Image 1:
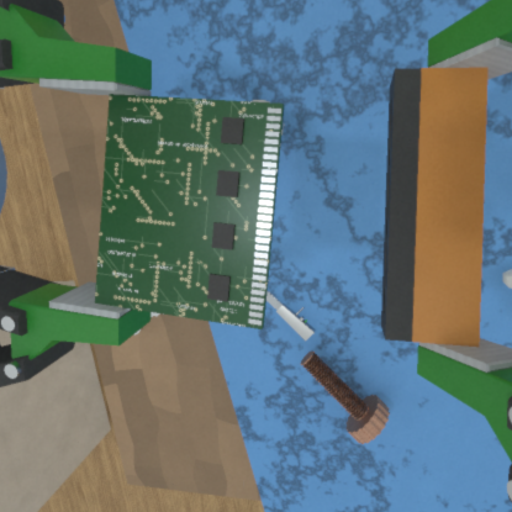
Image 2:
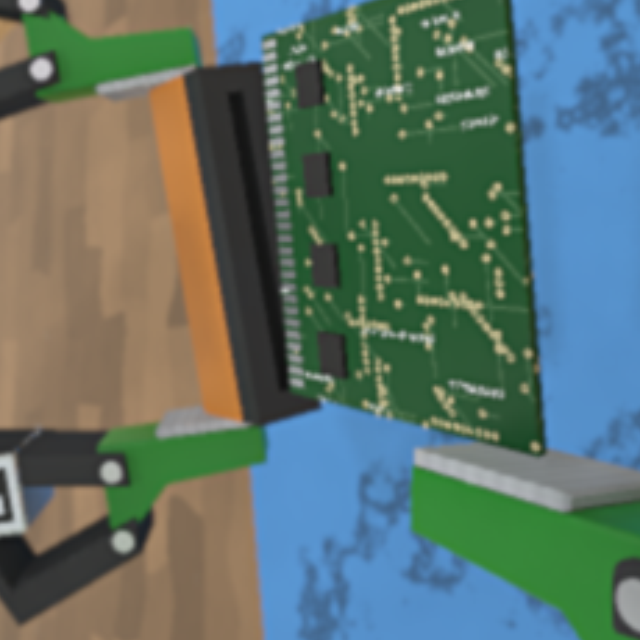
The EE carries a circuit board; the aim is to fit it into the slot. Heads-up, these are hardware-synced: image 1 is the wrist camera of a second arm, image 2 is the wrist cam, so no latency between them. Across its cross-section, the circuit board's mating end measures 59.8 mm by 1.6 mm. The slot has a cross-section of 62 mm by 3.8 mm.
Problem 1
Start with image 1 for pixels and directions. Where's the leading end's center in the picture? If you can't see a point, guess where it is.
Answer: (273, 218)
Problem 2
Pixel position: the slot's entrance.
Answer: (387, 204)
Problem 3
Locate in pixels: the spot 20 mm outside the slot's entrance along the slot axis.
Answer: (318, 202)
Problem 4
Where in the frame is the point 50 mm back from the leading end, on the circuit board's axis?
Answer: (103, 199)
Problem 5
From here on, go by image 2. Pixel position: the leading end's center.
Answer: (279, 214)
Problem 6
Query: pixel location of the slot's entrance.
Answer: (261, 240)
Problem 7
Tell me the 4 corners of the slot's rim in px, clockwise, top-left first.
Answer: (227, 92), (242, 90), (294, 388), (279, 392)
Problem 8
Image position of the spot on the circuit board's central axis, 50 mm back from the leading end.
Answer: (523, 208)
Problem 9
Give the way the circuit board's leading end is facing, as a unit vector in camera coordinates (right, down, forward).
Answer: [-0.45, 0.01, 0.89]
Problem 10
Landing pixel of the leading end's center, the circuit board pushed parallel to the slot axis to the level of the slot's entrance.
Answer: (195, 226)
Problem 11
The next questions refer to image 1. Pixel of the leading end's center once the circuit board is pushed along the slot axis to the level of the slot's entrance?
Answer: (391, 222)
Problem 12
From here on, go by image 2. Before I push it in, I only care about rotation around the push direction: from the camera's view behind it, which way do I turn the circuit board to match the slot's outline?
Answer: Counterclockwise
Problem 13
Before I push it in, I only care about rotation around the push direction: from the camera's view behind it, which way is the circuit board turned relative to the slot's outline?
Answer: Clockwise
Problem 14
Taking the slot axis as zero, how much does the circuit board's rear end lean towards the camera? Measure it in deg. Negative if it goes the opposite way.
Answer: -2.4
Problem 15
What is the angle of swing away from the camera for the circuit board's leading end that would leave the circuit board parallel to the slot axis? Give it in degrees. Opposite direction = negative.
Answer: 2.4
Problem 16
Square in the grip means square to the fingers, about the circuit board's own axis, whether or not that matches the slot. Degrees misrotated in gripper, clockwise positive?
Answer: -7.9°
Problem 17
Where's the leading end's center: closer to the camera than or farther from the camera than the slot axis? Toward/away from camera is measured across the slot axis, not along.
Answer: Closer
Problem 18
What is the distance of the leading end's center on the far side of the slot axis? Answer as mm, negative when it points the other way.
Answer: -14.5
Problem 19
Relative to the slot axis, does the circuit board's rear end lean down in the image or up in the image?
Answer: Down
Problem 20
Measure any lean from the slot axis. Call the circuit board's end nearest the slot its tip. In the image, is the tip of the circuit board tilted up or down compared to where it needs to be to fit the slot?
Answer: up
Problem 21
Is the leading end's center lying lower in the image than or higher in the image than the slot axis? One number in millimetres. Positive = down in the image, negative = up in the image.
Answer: -4.3
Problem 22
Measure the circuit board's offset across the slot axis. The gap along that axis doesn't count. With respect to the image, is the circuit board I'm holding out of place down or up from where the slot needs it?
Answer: up
